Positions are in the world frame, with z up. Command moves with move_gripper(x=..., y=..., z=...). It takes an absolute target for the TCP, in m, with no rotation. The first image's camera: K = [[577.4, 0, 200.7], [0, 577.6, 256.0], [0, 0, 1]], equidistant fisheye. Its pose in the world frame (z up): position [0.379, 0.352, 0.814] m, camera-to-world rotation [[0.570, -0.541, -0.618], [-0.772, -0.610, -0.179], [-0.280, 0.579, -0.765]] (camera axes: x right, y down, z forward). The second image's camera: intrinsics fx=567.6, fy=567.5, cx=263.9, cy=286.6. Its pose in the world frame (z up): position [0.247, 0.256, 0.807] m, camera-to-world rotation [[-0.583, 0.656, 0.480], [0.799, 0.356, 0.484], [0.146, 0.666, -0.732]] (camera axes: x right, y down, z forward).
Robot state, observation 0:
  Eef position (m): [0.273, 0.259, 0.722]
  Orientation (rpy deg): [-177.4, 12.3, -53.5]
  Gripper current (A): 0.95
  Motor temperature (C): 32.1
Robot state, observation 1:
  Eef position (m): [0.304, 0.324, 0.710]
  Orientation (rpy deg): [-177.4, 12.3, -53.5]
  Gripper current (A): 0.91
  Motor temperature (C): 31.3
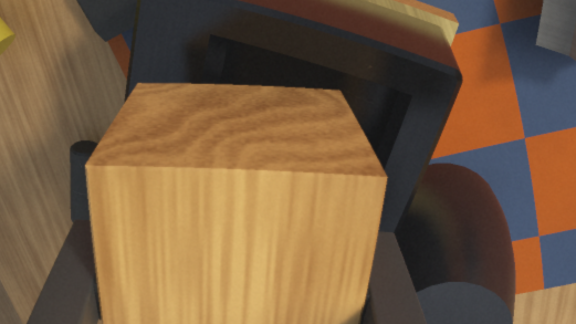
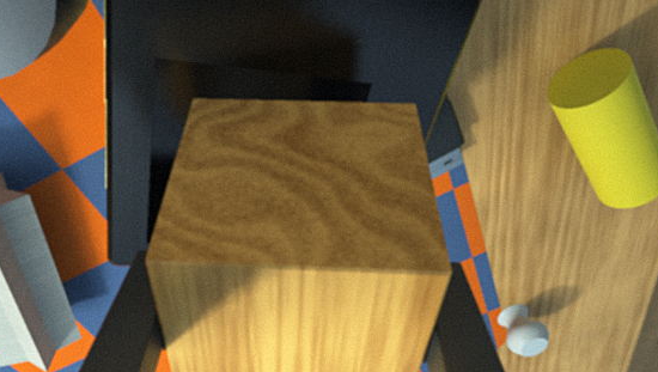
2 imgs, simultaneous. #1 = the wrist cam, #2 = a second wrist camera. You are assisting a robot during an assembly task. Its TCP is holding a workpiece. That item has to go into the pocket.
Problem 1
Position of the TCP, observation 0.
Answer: [0.273, 0.259, 0.722]

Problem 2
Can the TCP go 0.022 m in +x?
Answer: move_gripper(x=0.326, y=0.324, z=0.710)

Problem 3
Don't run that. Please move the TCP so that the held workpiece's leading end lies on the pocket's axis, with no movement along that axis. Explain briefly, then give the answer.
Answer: Now at [0.304, 0.324, 0.710]
Move by [0.008, -0.008, 0.000]
x: 0.304 + 0.008 = 0.312
y: 0.324 - 0.008 = 0.316
z: 0.710 + 0.000 = 0.710
=> move_gripper(x=0.312, y=0.316, z=0.710)
